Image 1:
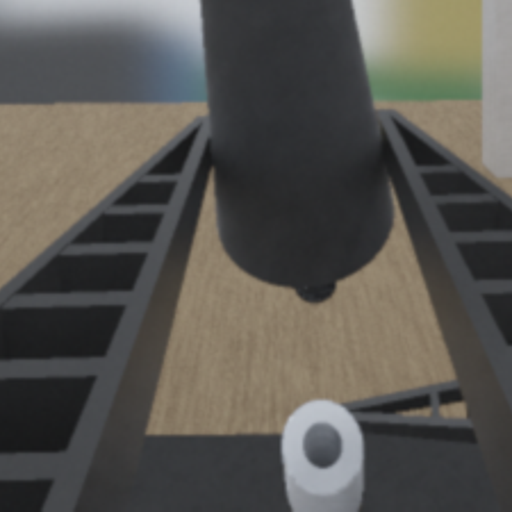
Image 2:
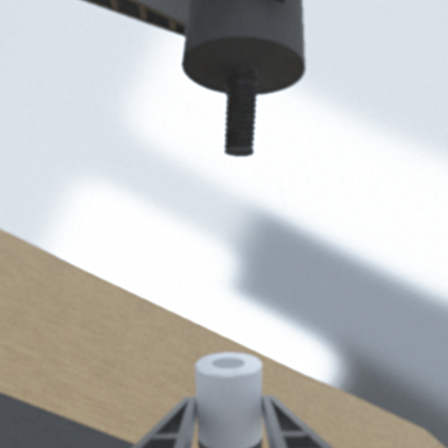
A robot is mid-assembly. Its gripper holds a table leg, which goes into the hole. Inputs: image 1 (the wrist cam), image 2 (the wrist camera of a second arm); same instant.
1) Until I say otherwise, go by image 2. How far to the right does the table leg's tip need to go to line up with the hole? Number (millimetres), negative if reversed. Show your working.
Tip at [238, 154], hole at [228, 362]
Gap along the axis ≈ 51.9 mm
Pushed straight in, it lands at [241, 362]
Its miss has a component of 13.3 px to the right
Scale that way ≈ 3.84 px/mm
Offset = 13.3 / 3.84 = 3.5 mm
Answer: -3.5

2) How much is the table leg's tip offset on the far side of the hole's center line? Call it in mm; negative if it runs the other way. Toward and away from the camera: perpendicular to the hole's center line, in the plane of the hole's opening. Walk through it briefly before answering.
Image 2: tip at [238, 154], hole at [228, 362]
Image 1: tip at [315, 284], hole at [322, 444]
Let g be the gap along the axis, d the offset away from image 2's camera, and s the offset to the right in image 2
s ≈ 3.5 mm
In image 2 it looks 49.0 mm out along the axis: 0.94 g + 0.34 d - 0.01 s = 49.0
In image 1 it looks 0.2 mm across the axis (right is positive): -0.99 d + 0.14 s = 0.2
Solving: g = 52.1 mm, d = 0.3 mm
Answer: 0.3

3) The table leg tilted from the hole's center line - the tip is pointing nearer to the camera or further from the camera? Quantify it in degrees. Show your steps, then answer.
If it were straight, the table leg would be seen about 100° from end-on
It's seen about 104° from end-on
Its back end leans 104 - 100 = 4° further from the camera, so its tip points nearer to the camera
Answer: 4 degrees nearer

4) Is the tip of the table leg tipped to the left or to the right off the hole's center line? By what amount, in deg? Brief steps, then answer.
Tip at [238, 154]
30 mm back along its center line: [245, 20]
If it were straight, that would be at [236, 15]
The difference has a component of 8.6 px to the right
At about 4.38 px/mm, that's 8.6 / 4.38 = 2.0 mm
Its back end leans asin(2.0 / 30) = 4° that way, so its tip points to the left
Answer: 4 degrees left

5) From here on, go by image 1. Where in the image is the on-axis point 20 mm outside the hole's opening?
[320, 397]

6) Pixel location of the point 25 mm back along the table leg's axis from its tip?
[300, 179]

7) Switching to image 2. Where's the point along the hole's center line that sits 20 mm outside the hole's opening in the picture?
[226, 286]

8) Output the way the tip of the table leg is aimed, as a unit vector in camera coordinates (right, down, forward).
[-0.05, 0.99, 0.10]

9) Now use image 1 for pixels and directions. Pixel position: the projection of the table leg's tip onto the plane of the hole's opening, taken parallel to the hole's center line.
[322, 425]

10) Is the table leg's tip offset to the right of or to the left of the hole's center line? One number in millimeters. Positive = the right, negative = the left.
0.2
